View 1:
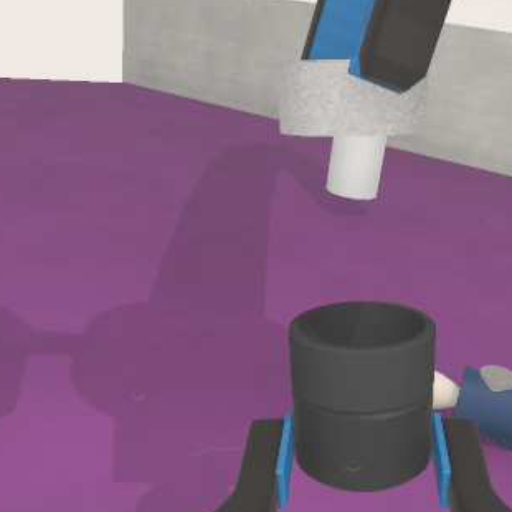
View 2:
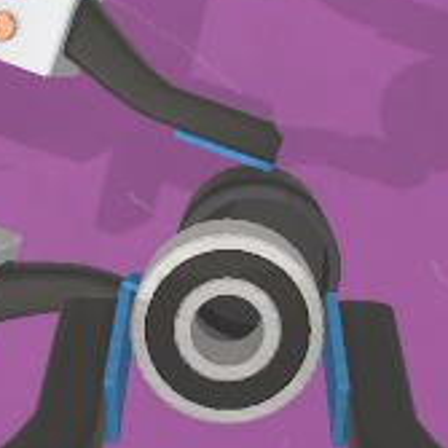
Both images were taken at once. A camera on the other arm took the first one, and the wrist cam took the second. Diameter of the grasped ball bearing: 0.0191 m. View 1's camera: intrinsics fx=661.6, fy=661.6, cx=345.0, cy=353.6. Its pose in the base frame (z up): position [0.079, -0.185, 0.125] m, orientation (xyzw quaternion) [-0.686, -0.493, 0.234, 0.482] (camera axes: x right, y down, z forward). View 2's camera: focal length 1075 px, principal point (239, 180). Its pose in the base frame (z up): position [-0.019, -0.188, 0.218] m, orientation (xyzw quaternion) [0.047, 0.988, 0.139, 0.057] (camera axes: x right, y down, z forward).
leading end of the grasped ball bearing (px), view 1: (353, 130)
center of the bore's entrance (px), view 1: (362, 323)
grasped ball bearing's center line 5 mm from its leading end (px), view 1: (352, 90)
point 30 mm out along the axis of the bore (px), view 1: (360, 115)
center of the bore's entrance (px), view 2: (255, 270)
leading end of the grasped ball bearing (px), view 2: (228, 308)
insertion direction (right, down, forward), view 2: [0.00, -0.14, 0.99]
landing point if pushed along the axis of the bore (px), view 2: (229, 253)
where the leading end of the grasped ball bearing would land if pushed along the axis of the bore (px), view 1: (355, 332)

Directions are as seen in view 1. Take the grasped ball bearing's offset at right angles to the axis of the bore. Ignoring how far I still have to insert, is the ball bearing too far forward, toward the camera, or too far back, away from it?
It's too far forward.

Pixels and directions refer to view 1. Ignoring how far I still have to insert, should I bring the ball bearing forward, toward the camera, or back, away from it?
I should bring it back.

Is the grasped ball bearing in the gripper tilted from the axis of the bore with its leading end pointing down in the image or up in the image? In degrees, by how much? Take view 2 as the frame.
0°
